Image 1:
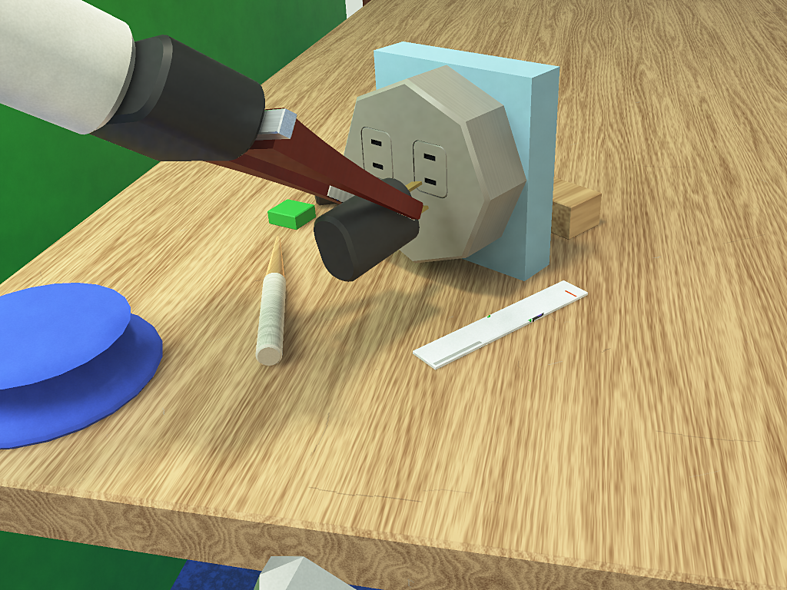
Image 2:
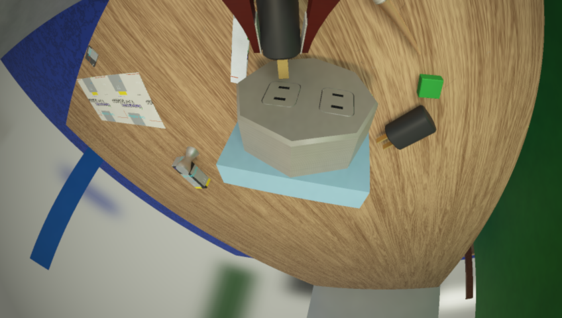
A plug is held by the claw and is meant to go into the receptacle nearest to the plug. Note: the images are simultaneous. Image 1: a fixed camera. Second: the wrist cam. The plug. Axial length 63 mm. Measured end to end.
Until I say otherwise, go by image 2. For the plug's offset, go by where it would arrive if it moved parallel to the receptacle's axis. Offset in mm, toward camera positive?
-10 mm
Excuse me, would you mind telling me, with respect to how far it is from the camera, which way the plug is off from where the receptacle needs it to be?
Too far from the camera
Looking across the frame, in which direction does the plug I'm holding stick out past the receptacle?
To the right.
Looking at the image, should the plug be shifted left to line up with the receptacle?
Yes
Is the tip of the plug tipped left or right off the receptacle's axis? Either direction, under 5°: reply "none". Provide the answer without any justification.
none
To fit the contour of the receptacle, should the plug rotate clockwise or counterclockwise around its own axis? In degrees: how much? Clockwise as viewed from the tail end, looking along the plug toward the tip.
13.3° clockwise
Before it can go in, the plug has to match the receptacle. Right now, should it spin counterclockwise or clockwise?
clockwise
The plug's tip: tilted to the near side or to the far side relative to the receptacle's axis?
near side
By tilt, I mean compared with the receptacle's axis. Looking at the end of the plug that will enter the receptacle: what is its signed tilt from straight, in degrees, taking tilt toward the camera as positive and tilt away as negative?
3.8°
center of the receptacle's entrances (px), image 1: (429,169)
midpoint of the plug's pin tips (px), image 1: (420,194)
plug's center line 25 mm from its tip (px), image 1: (388,215)
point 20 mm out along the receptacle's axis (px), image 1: (402,182)
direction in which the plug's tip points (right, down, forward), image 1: [0.62, -0.47, 0.63]
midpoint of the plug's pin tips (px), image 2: (283,74)
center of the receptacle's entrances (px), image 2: (281,93)
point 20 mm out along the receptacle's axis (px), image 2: (281,66)
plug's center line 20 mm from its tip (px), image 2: (281,46)
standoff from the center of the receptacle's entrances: 8 mm
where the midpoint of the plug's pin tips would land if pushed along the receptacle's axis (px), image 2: (284,84)
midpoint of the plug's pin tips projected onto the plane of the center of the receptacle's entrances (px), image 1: (431,189)
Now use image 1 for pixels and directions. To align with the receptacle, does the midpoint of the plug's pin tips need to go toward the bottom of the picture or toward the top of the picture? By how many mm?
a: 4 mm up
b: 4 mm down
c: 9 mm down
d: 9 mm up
d
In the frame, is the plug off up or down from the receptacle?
down
